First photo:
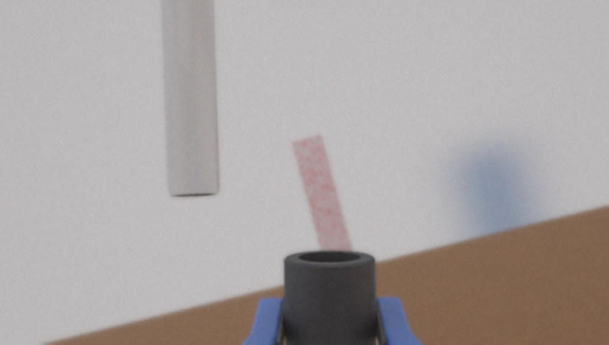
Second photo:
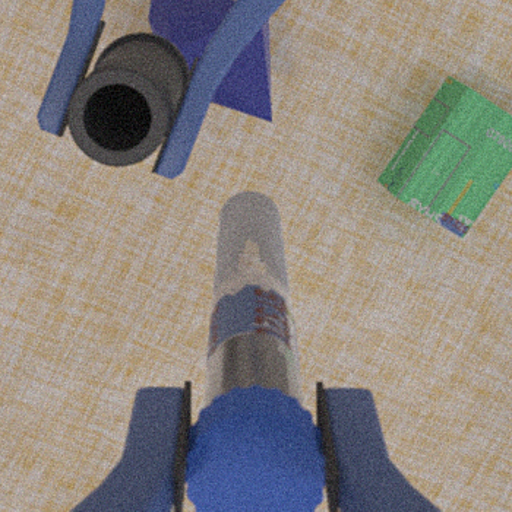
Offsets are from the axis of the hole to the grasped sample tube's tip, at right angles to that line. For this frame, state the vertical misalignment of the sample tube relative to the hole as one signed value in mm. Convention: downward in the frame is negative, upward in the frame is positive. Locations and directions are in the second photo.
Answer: -15 mm

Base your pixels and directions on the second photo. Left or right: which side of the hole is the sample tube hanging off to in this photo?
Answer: right
